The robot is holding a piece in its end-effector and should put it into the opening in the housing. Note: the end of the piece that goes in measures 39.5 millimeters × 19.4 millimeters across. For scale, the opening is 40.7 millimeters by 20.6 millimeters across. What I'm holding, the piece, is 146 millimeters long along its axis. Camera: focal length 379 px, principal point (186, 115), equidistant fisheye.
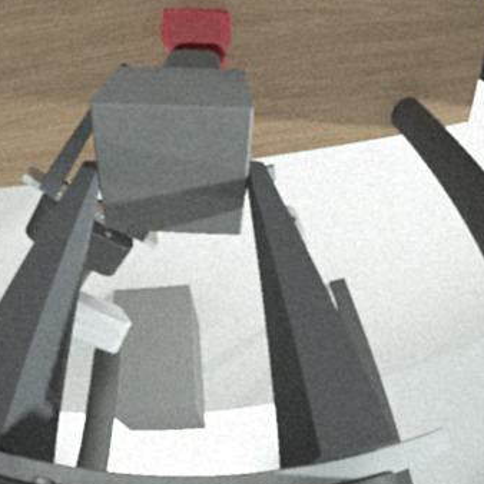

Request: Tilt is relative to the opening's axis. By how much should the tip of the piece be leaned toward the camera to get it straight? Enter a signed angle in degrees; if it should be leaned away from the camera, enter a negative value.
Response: 6°
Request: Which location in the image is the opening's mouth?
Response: (197, 55)
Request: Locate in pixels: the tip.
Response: (192, 63)
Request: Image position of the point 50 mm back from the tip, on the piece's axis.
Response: (188, 87)
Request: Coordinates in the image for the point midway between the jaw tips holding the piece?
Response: (173, 167)
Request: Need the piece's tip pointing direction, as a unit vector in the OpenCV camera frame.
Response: [0.07, -0.41, 0.91]
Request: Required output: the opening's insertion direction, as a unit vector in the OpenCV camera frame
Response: [-0.03, -0.49, 0.87]
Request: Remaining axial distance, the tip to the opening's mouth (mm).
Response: Can't tell exactly from this far: probably 4 to 34 mm. A closer look would settle it.
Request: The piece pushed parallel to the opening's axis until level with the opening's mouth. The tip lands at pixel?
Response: (191, 55)
